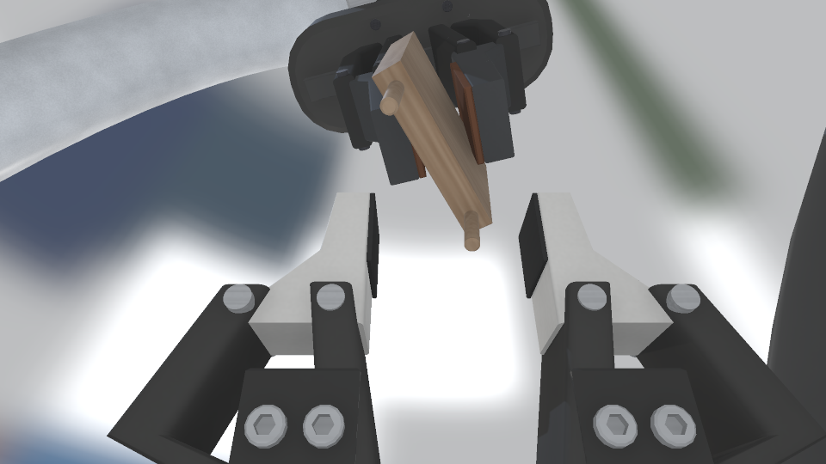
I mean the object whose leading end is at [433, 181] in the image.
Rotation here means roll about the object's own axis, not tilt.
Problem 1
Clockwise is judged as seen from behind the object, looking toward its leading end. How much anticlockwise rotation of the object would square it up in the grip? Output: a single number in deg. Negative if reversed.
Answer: 17

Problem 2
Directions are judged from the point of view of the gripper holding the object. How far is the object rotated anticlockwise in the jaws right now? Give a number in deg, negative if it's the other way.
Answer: -17

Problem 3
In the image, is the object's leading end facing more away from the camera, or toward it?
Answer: Toward

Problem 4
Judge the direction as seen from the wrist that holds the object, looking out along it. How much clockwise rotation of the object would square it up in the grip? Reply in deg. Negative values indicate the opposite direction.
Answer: -17
